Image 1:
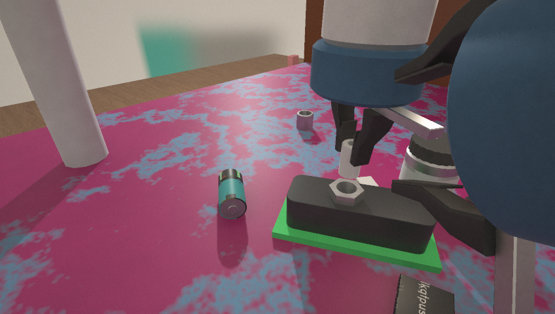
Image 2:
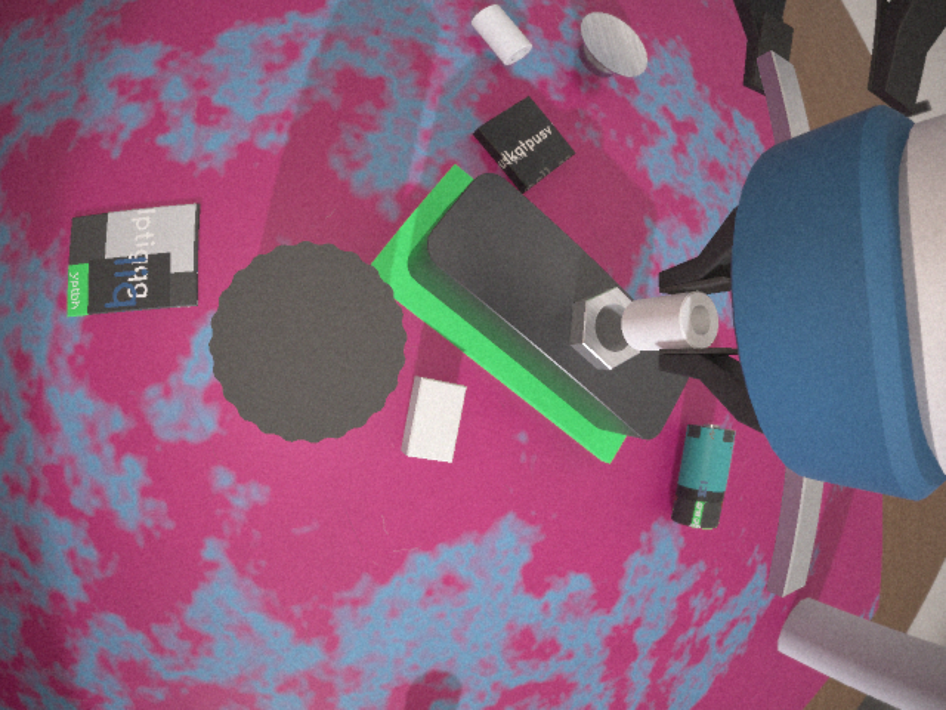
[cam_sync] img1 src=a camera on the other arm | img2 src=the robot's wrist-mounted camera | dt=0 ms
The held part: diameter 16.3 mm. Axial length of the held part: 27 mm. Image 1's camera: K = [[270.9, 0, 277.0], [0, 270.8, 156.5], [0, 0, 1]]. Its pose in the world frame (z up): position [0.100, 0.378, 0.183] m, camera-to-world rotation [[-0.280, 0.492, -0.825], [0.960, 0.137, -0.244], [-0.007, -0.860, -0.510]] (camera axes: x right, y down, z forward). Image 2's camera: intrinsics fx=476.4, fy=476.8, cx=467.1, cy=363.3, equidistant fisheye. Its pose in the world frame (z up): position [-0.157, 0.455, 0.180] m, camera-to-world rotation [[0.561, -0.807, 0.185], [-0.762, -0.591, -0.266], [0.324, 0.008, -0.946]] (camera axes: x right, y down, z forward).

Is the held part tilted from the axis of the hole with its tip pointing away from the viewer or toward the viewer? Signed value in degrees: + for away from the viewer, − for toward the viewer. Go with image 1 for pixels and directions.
0
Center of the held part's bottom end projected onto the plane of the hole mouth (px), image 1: [346, 187]
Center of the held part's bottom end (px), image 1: [348, 173]
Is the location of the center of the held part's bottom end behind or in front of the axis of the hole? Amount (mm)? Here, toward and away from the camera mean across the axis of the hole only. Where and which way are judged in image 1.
0.0 mm
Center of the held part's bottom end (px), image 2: [641, 325]
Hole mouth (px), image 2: [614, 327]
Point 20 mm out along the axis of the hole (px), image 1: [349, 167]
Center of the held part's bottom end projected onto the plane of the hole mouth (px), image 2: [615, 327]
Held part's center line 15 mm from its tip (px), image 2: [672, 322]
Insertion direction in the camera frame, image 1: [0.01, 0.86, 0.51]
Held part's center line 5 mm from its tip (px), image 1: [349, 167]
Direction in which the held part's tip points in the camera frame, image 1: [0.01, 0.86, 0.50]
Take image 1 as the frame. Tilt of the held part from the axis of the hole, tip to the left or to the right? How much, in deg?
0°
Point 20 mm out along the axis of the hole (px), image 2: [652, 323]
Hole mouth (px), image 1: [346, 187]
